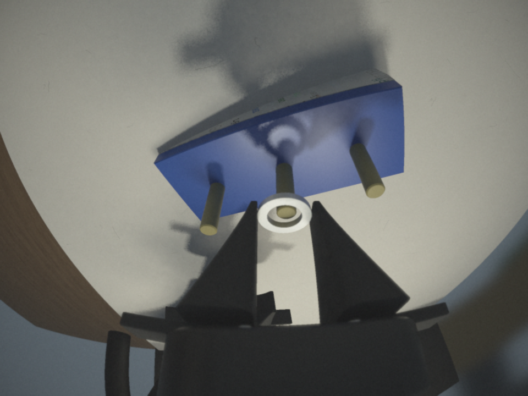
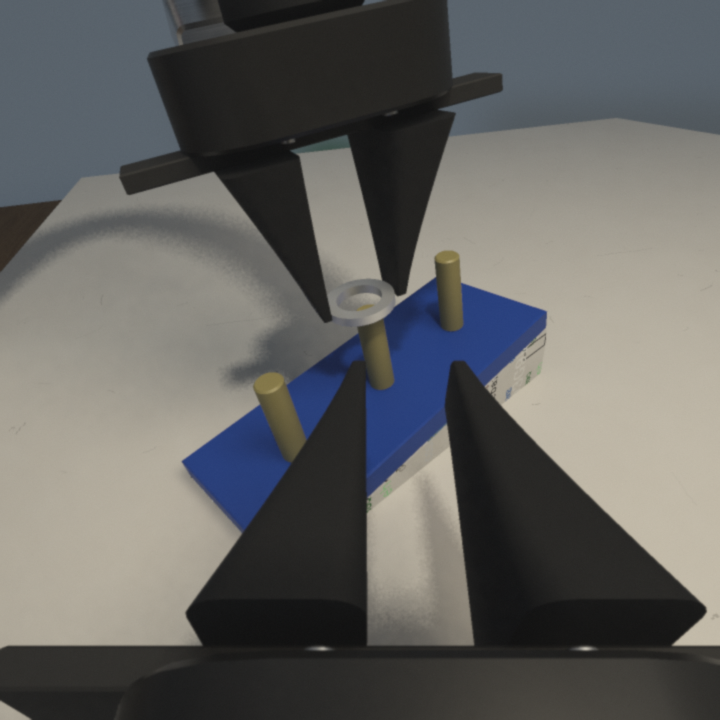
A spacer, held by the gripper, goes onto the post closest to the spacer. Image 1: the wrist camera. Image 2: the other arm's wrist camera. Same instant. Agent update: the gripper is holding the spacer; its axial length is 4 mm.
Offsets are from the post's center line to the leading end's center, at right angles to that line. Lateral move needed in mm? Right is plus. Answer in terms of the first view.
1.1 mm
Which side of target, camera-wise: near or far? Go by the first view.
Near.
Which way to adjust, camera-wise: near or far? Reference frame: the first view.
Far.
